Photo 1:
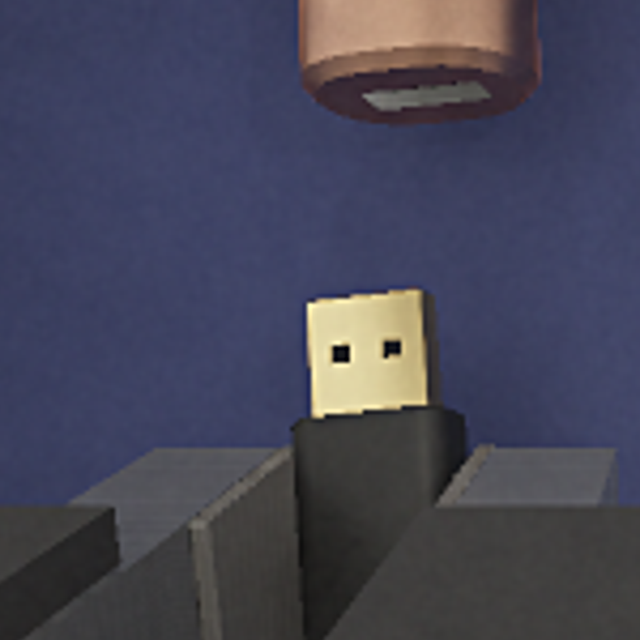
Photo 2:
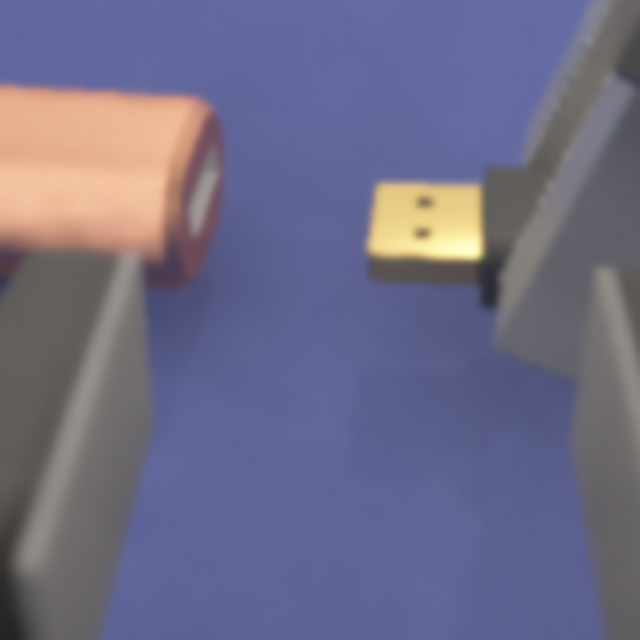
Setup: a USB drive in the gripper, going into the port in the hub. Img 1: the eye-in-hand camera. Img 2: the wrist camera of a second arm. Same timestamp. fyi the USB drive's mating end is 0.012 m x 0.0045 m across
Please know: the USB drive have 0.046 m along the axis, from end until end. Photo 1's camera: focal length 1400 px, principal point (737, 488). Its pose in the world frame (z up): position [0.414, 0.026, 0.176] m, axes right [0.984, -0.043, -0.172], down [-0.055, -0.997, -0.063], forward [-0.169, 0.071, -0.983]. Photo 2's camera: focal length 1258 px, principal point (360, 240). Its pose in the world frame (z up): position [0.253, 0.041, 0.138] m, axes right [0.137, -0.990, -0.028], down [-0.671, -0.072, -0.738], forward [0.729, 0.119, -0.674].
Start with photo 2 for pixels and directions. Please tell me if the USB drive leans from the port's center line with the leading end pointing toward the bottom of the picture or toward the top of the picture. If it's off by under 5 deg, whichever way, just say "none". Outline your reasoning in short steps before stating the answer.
Leading end at (372, 231)
10 mm back along its center line: (463, 235)
If it were straight, that would be at (462, 238)
The difference has a component of 2.8 px toward the top of the picture
At about 9.14 px/mm, that's 2.8 / 9.14 = 0.3 mm
Its tail end leans asin(0.3 / 10) = 2° that way, so its leading end points toward the bottom of the picture
=> none

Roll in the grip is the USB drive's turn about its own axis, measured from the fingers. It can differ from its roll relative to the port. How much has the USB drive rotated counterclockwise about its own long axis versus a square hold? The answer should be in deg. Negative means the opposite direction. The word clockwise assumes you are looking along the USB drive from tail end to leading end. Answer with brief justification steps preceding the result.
Across its leading end, its midline runs from (371, 215) to (372, 246)
Square in the fingers, that would run from (371, 214) to (372, 248)
So it's rolled about 9° counterclockwise
=> 9

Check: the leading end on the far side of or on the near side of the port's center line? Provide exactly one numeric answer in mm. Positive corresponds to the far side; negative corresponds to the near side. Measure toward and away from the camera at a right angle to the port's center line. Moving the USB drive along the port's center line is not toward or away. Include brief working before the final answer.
Photo 2: leading end at (372, 231), port at (204, 189)
Photo 1: leading end at (371, 298), port at (427, 96)
Let g be the gap along the axis, d the offset away from photo 2's camera, and s the offset downward in photo 2
s ≈ 3.4 mm
In photo 2 it looks 18.6 mm out along the axis: 0.97 g + 0.24 d = 18.6
In photo 1 it looks -6.1 mm across the axis (right is positive): 0.94 d - 0.34 s = -6.1
Solving: g = 20.5 mm, d = -5.3 mm
=> -5.3

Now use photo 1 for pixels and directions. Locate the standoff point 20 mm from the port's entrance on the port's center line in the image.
(432, 290)

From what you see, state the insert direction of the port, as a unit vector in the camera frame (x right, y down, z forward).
[-0.04, -1.00, 0.07]

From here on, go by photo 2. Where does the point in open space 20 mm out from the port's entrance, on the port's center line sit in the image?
(374, 201)

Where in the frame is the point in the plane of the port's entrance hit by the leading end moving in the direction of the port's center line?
(190, 218)

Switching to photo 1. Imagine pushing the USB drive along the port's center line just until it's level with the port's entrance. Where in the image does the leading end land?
(366, 99)
